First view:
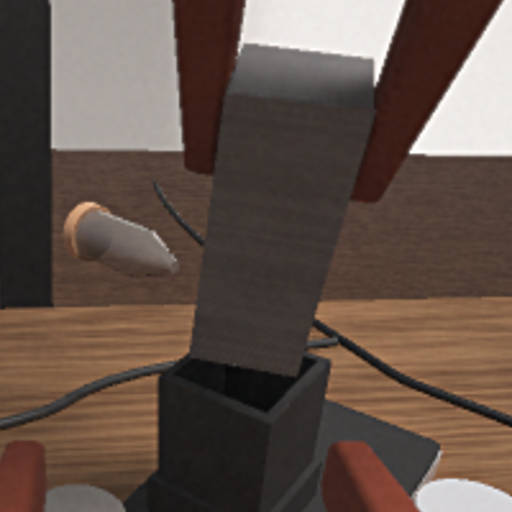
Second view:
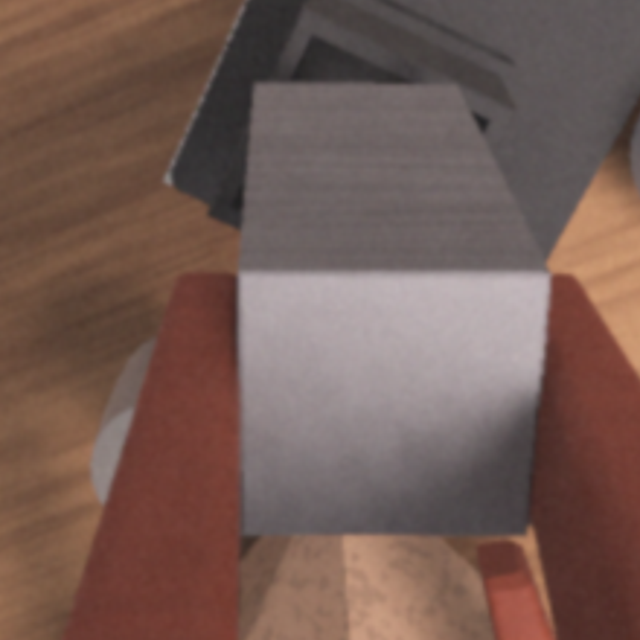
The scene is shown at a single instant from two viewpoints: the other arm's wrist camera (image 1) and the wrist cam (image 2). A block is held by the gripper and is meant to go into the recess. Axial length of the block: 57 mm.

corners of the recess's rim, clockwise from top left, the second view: [311, 34], [491, 120], [401, 289], [229, 207]
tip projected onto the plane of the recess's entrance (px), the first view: [245, 366]
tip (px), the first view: [248, 334]
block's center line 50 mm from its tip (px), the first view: [295, 115]

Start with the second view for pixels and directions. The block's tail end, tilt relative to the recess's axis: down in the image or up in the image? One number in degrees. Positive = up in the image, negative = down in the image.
-6
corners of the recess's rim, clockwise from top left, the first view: [172, 374], [228, 328], [318, 360], [266, 413]
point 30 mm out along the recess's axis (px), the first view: [257, 250]

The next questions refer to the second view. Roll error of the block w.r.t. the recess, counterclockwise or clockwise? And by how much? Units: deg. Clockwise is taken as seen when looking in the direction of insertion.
counterclockwise, 25°

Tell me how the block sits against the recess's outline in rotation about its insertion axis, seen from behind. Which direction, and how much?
Counterclockwise, 25 degrees
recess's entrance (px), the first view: [246, 367]
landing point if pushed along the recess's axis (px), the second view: [355, 162]
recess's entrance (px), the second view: [357, 164]
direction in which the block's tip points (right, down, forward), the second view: [0.02, -0.36, 0.93]
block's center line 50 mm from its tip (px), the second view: [382, 369]

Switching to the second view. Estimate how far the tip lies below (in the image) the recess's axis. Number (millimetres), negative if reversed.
0
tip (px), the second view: [352, 178]

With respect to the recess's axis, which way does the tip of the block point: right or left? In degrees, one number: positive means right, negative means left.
-5

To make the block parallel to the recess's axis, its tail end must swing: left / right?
left

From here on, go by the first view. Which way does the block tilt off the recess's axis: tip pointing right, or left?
left

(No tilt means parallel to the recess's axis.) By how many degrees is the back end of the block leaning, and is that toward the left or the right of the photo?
5°, toward the right.

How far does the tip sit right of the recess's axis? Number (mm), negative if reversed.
0
